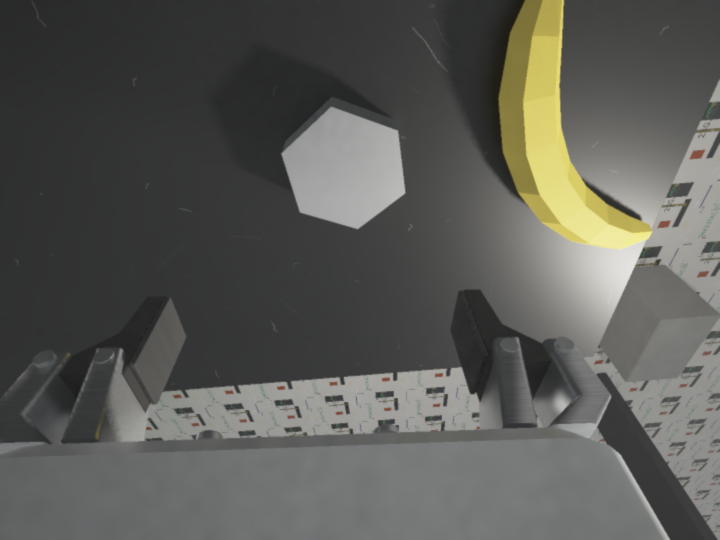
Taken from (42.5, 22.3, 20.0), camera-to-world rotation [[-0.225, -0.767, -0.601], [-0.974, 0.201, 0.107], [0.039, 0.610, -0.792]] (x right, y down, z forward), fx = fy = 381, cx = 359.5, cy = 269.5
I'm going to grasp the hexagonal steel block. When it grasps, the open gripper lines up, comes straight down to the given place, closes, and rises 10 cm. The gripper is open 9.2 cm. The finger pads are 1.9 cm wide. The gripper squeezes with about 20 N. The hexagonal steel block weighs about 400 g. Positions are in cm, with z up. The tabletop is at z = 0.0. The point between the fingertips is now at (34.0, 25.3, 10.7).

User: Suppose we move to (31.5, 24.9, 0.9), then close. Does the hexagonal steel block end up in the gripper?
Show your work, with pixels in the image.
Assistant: Open fingertips: (264, 224) and (423, 222)
Their height above the table: 0.9 cm
Way in: clear.
The fingers overlap it by 0.9 cm from their tips.
They meet a corner or a slope.
That's too steep for friction to hold.
Answer: No

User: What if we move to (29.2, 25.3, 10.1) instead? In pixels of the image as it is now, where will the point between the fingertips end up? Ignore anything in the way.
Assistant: (351, 381)

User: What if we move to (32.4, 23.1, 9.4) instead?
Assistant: (387, 307)

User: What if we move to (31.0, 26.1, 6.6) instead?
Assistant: (324, 298)

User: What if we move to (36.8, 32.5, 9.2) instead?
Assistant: (92, 265)

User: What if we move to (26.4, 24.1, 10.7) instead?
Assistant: (392, 425)

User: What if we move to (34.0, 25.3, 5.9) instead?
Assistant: (323, 236)

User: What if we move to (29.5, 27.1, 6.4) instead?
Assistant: (313, 322)

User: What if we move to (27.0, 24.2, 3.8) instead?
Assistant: (376, 311)
